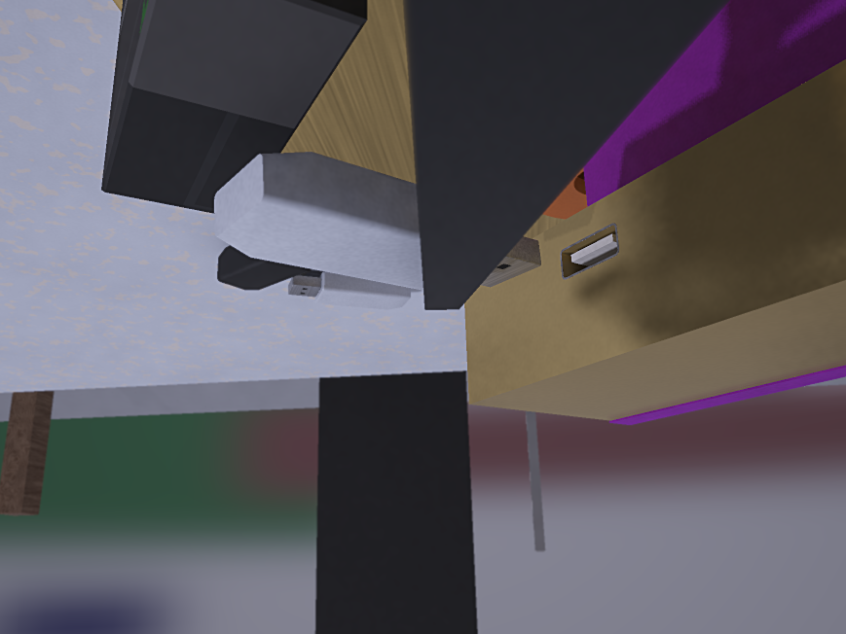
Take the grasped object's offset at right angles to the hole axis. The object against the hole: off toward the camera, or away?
away
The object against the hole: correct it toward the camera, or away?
toward the camera
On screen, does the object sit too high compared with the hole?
No
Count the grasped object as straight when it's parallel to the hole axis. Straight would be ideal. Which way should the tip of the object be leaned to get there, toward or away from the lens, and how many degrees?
Toward the lens, 8°
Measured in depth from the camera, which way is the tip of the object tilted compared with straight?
Away from the camera
